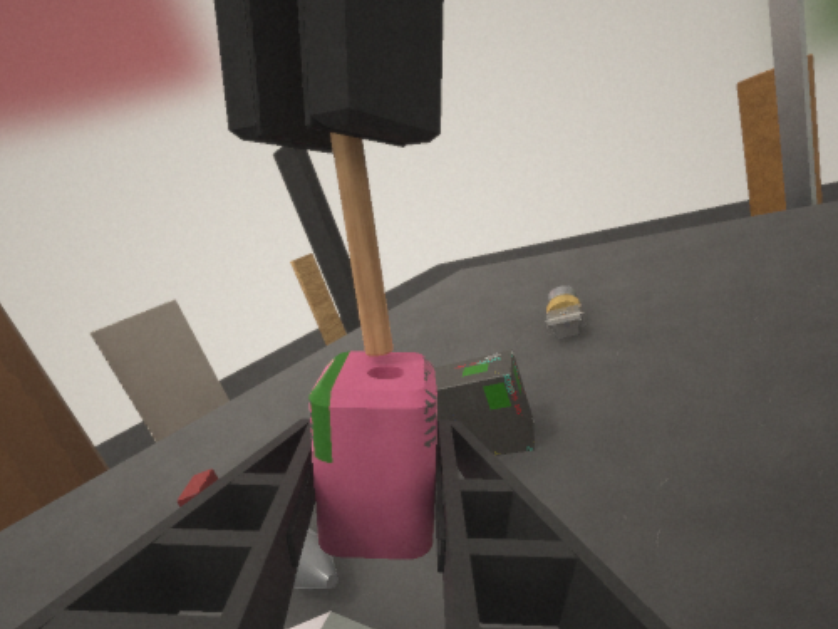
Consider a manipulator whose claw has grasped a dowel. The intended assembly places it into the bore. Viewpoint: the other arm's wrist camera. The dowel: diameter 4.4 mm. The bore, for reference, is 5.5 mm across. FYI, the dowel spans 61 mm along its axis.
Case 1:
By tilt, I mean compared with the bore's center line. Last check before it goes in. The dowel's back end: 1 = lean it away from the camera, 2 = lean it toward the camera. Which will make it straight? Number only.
2

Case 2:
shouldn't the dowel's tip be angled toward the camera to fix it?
no

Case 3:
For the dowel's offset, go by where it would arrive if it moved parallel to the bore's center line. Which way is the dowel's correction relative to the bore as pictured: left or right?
Right

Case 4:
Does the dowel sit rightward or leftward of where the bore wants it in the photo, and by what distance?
Leftward, 0.9 mm

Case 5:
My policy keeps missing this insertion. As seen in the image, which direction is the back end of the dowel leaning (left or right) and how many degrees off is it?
Left, 7.8 degrees

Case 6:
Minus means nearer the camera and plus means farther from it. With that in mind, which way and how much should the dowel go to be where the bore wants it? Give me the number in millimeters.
-5.4 mm
